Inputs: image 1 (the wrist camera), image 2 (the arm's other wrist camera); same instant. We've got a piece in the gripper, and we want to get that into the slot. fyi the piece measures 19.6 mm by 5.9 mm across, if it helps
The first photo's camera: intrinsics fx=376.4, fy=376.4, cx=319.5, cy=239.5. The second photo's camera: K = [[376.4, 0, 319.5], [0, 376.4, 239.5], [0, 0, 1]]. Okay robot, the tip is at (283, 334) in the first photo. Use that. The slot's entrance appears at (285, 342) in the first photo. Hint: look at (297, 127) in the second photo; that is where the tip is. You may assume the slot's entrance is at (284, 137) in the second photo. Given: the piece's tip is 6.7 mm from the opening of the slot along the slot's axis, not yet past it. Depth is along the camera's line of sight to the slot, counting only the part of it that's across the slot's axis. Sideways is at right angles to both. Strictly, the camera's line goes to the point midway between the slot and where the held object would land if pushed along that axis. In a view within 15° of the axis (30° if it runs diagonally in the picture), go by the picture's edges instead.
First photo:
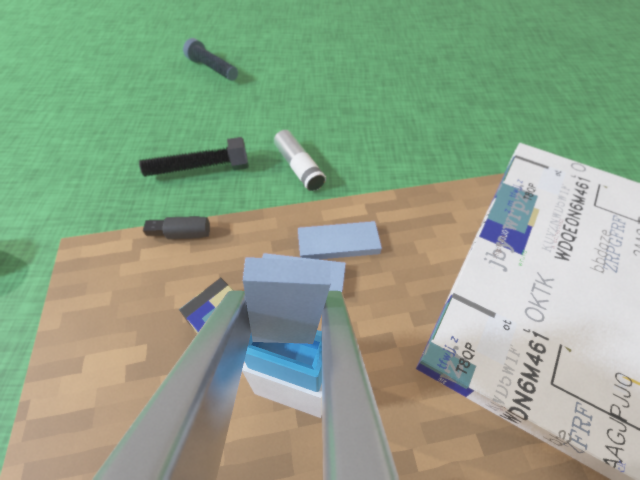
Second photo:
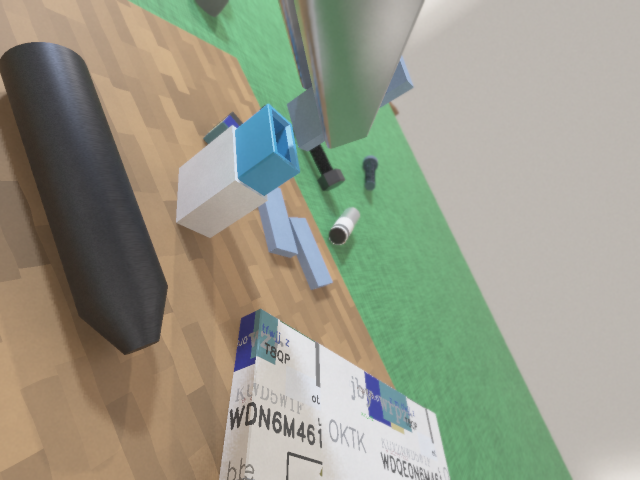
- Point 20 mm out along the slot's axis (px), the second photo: (323, 108)
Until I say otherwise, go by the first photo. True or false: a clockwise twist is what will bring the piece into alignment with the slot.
True
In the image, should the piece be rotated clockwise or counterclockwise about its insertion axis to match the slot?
clockwise
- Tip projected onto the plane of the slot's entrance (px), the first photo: (285, 341)
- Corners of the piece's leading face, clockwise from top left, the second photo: (286, 104), (295, 109), (307, 151), (298, 147)
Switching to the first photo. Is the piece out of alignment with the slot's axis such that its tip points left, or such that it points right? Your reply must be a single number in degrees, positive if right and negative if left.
-5
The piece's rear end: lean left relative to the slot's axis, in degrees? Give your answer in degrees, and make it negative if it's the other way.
-5
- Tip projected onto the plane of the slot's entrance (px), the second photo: (284, 137)
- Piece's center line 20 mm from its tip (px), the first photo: (285, 312)
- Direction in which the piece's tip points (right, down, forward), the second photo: [-0.78, 0.34, 0.52]
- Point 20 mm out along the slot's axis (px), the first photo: (280, 317)
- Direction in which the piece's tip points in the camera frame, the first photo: [-0.10, 0.52, 0.85]
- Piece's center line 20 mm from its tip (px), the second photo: (338, 101)
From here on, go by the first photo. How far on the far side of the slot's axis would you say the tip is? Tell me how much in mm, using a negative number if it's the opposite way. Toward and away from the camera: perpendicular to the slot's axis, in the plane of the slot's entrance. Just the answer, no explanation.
0.2
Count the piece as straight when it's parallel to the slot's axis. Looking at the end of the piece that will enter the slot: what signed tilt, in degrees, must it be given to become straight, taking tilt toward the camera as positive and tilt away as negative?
5°
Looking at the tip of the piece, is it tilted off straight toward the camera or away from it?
Away
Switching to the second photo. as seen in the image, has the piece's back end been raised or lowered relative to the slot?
it's been lowered.
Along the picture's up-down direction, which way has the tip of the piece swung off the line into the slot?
Upward
